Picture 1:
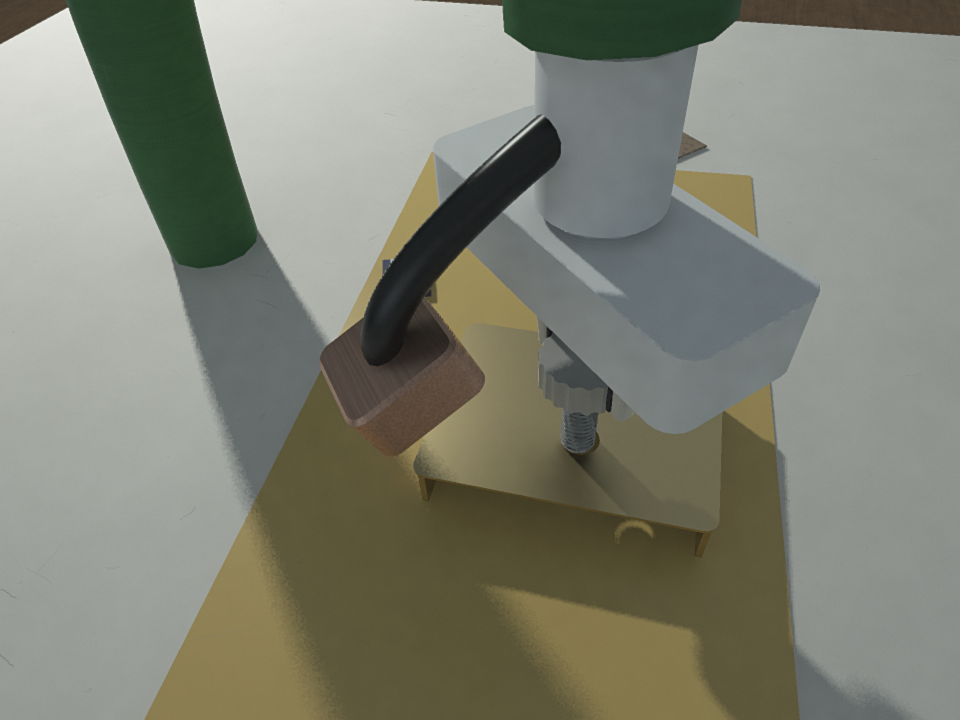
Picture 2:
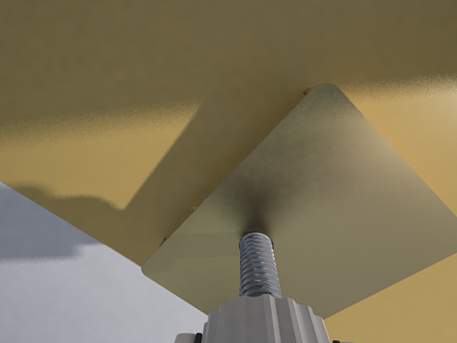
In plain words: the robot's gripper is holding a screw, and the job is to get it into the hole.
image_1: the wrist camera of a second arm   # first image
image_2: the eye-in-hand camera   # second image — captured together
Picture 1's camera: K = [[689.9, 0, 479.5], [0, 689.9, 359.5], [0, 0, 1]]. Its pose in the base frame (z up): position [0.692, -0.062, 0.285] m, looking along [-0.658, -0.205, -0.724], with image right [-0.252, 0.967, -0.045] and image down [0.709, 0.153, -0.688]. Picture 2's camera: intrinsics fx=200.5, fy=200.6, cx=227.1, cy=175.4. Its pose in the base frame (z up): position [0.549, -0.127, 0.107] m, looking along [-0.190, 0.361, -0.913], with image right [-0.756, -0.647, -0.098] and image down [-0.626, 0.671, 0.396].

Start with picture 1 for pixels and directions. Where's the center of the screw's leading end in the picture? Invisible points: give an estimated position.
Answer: (577, 440)
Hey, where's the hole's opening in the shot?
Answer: (580, 439)
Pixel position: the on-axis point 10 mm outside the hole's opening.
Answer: (581, 425)
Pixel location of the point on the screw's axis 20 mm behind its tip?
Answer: (580, 411)
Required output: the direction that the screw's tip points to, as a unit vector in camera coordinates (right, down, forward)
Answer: [0.04, 0.72, 0.70]
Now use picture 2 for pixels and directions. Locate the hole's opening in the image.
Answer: (256, 246)
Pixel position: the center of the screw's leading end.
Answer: (255, 244)
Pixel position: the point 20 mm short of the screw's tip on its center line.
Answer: (258, 279)
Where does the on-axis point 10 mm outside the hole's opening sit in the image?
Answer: (256, 262)
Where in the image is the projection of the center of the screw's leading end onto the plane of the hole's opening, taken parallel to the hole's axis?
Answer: (255, 243)
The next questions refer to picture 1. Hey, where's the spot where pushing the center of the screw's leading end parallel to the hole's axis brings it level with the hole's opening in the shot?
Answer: (577, 441)
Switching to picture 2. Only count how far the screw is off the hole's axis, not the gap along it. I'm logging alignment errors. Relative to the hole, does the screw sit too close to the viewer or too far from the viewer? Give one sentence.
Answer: It sits too close to the viewer.
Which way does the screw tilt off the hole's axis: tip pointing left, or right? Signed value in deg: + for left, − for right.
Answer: 2
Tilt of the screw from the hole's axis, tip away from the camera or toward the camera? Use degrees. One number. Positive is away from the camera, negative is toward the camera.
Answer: -1
